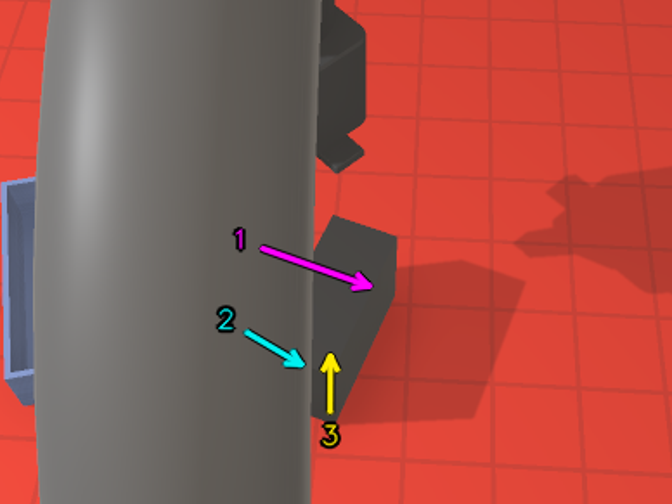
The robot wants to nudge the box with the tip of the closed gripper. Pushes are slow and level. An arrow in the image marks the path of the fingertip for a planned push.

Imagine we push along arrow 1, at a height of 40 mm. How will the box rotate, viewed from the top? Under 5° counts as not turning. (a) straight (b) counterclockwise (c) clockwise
c
